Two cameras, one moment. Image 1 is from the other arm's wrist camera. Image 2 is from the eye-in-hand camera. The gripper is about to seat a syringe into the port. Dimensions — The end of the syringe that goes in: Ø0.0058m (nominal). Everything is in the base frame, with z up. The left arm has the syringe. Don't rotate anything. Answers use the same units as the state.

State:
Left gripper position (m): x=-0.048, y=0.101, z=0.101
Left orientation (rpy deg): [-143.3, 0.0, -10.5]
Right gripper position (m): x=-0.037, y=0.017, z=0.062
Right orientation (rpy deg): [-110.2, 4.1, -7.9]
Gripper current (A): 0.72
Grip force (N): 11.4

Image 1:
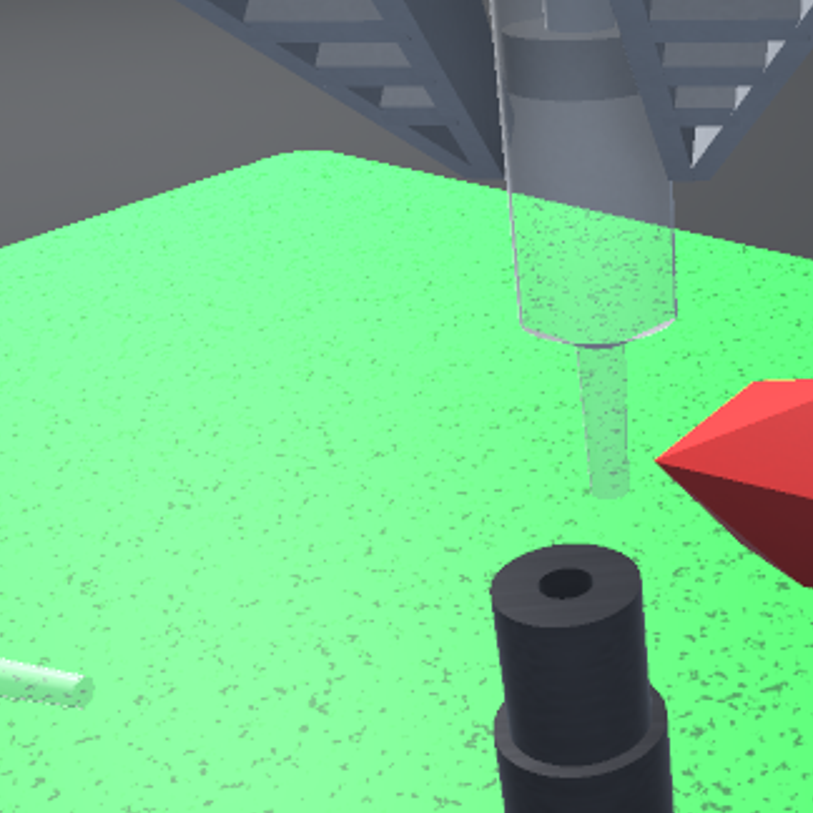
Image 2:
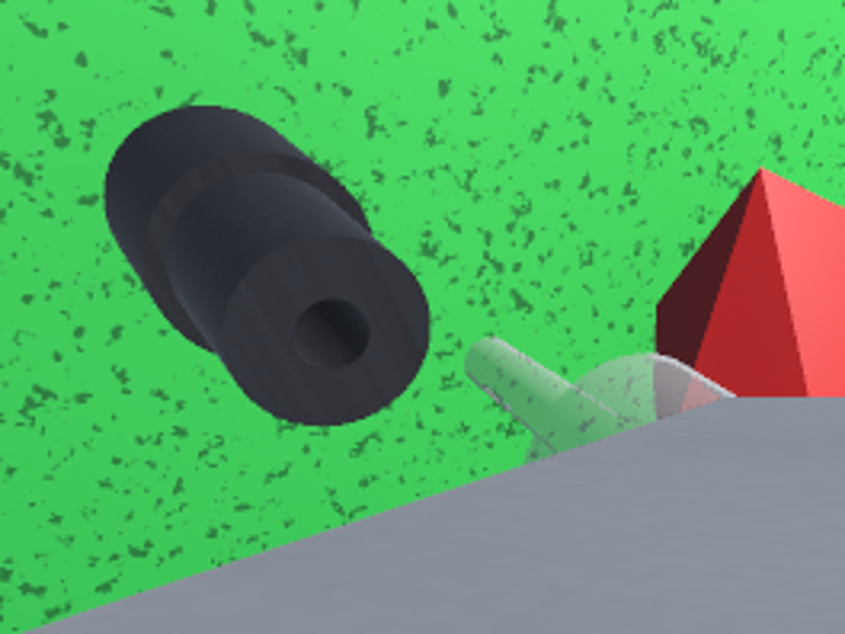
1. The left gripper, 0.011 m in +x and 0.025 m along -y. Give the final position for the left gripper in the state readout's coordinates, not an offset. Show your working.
Now at x=-0.048, y=0.101, z=0.101
Move by x=0.011, y=-0.025, z=0.000
x: -0.048 + 0.011 = -0.037
y: 0.101 - 0.025 = 0.076
z: 0.101 + 0.000 = 0.101
Final answer: x=-0.037, y=0.076, z=0.101
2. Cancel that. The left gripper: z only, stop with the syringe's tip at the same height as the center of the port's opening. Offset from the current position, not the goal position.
x=0.000, y=0.000, z=-0.006
